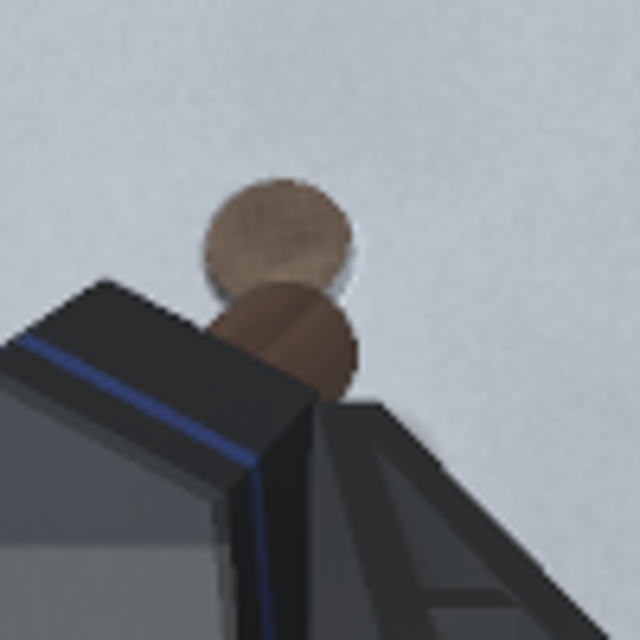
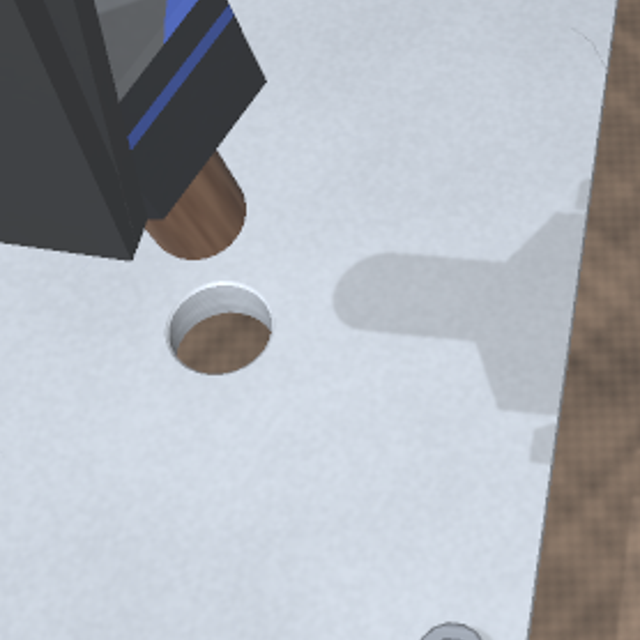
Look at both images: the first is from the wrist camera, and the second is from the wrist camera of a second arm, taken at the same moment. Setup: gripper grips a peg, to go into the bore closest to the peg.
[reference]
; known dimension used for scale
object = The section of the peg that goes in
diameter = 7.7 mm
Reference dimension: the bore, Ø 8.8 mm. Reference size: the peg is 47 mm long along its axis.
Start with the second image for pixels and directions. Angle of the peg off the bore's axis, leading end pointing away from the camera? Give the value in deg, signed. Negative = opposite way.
15
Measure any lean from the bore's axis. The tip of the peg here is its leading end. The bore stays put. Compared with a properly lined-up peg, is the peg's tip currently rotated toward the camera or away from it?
The tip is rotated 15° away from the camera.
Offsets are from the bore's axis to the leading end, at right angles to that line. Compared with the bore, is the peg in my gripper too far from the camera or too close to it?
It's too close to the camera.
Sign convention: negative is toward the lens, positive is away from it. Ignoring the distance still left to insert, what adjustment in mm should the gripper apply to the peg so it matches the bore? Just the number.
1.1
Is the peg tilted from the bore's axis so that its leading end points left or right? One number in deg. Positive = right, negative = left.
8
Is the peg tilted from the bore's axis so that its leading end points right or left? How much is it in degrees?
Right, 8 degrees
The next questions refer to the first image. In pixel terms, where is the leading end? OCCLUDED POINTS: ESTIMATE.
(287, 351)
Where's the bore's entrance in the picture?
(281, 255)
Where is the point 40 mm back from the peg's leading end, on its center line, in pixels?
(64, 573)
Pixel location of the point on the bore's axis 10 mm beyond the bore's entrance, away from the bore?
(292, 295)
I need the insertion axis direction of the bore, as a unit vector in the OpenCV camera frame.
[0.00, -0.31, 0.95]
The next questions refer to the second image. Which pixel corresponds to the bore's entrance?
(220, 327)
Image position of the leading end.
(196, 212)
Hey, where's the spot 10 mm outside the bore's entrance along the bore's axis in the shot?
(205, 265)
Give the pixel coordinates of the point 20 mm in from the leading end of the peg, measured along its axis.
(136, 128)
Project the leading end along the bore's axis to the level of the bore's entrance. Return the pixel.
(226, 337)
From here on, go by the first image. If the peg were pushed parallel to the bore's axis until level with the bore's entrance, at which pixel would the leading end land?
(267, 268)
